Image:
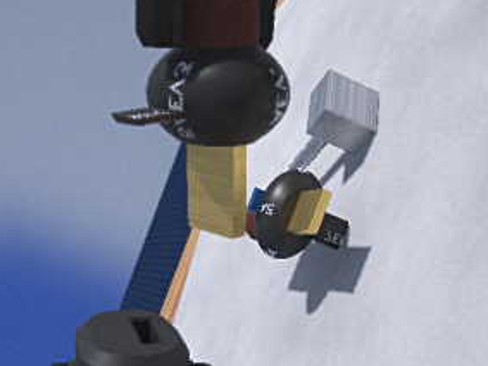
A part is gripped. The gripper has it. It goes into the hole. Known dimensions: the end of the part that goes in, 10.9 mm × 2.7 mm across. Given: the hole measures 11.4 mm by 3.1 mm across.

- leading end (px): (216, 231)
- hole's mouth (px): (146, 329)
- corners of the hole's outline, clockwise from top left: (132, 318), (149, 317), (162, 342), (143, 343)
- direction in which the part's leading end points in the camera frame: [0.05, 0.90, 0.42]
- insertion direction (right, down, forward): [0.00, 0.92, 0.39]
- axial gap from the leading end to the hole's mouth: 16.1 mm
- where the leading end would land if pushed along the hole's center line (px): (212, 324)
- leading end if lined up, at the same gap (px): (147, 235)

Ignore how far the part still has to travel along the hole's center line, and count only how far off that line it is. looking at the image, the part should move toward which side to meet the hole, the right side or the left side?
the left side

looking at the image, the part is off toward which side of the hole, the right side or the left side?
the right side

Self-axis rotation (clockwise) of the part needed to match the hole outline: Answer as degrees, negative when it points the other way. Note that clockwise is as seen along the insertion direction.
26

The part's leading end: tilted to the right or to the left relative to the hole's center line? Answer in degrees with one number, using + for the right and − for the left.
3

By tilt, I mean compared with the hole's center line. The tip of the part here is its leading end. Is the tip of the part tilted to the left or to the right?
The tip is tilted to the right.

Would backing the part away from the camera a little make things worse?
Yes
